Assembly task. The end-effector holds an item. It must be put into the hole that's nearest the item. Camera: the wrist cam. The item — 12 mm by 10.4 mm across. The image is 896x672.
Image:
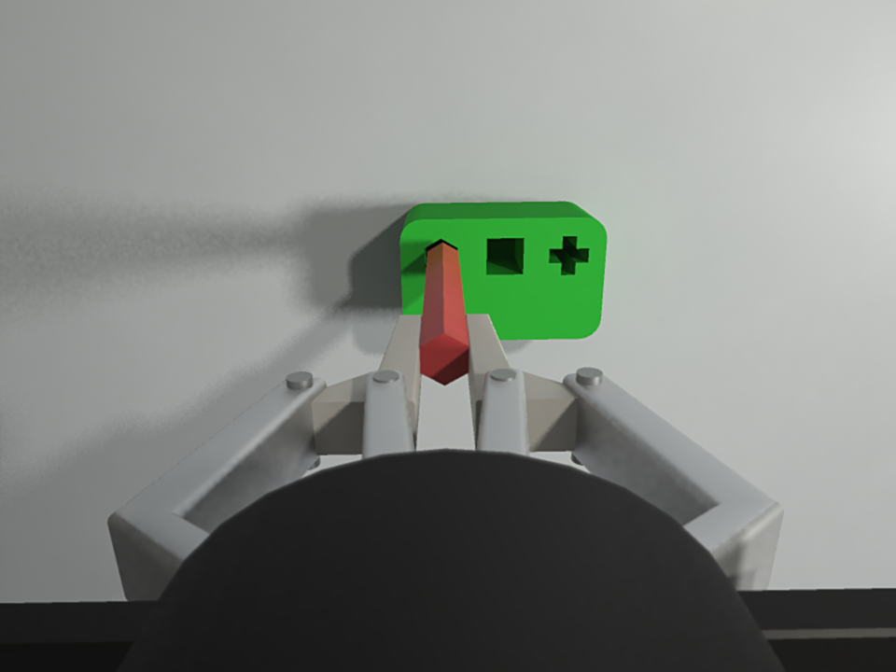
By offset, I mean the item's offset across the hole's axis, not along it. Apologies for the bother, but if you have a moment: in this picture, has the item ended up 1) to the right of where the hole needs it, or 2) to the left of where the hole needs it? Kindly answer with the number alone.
1

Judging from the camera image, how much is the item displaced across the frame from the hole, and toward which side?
0.6 mm toward the right
